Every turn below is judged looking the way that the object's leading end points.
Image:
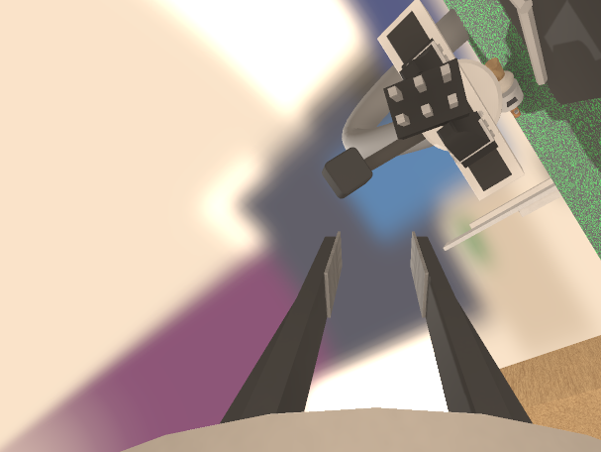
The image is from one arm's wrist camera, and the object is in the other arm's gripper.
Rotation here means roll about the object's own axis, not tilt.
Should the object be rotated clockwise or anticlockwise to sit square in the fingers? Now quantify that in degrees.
17.2° clockwise
